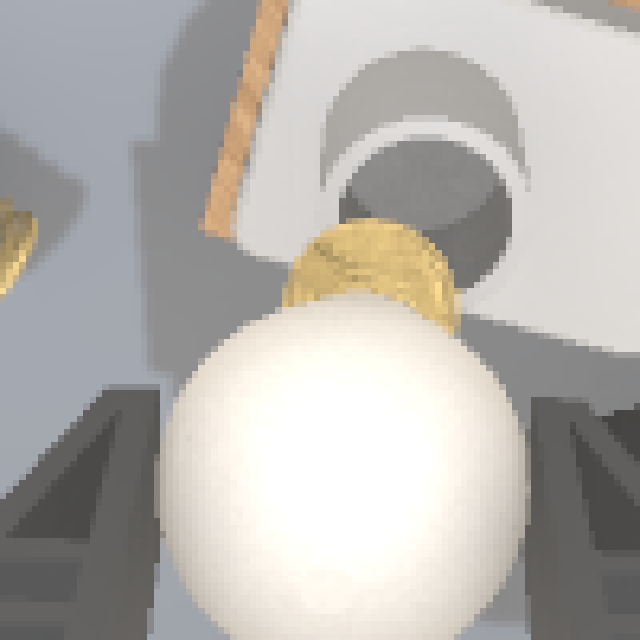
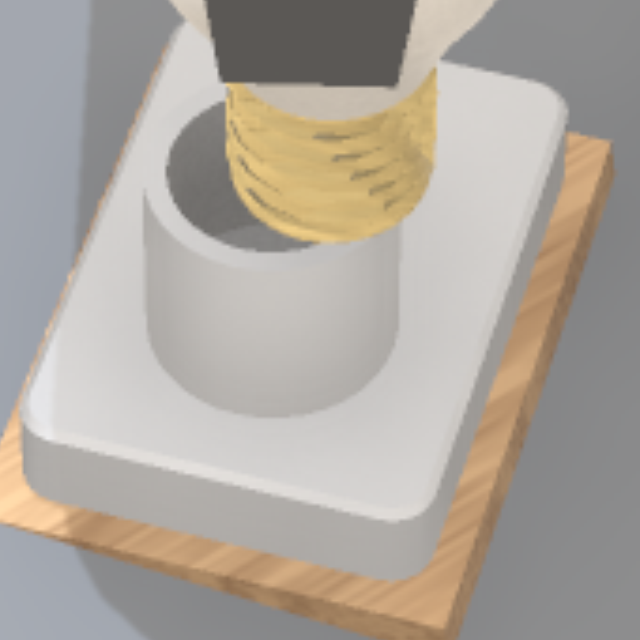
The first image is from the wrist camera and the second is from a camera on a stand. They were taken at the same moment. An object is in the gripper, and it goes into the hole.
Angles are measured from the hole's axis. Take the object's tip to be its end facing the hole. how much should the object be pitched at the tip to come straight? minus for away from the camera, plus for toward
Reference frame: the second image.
+4°
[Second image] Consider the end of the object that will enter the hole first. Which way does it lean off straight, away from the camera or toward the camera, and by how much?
Away from the camera, 4°
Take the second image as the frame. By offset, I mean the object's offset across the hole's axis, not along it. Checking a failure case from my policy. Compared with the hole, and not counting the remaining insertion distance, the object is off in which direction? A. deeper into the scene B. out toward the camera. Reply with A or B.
B
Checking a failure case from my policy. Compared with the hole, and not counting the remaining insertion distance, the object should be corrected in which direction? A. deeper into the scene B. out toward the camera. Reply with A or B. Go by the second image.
A
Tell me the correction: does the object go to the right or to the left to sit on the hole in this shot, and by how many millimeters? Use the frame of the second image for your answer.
To the left, 5 millimeters
